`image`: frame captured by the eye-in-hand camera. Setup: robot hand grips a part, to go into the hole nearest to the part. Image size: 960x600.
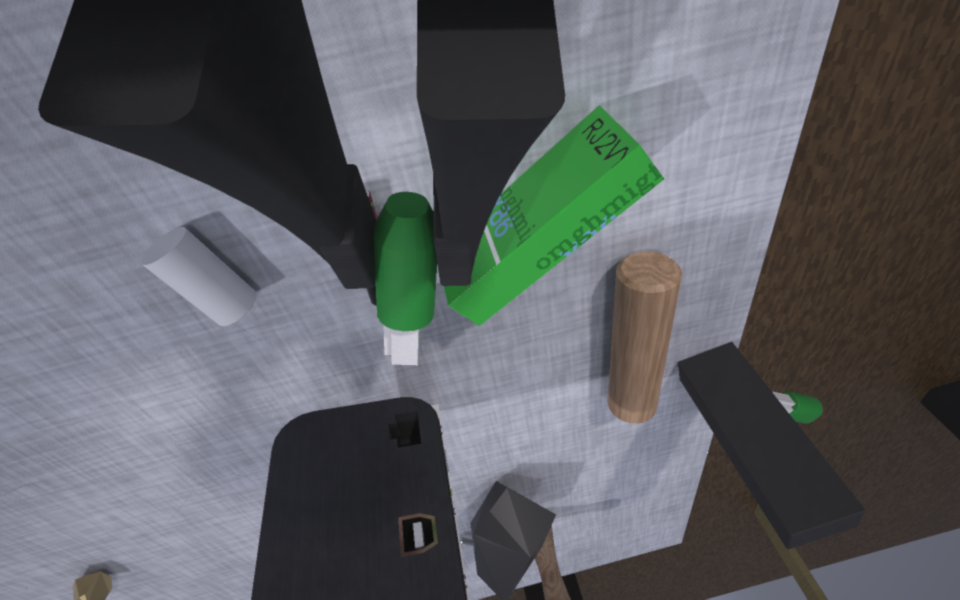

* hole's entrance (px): (407,428)
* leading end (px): (406,349)
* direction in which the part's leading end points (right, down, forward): [-0.10, 0.76, 0.64]
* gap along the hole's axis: 35.5 mm
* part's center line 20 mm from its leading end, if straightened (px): (397,293)
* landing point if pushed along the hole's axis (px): (418,425)
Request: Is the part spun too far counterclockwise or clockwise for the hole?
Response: Clockwise
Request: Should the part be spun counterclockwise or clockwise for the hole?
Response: Counterclockwise
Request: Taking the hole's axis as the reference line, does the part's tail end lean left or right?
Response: right
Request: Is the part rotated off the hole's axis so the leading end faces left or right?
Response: left
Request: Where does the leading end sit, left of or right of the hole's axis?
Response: right
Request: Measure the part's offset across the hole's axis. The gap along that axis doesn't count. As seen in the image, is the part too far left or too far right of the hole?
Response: Too far right
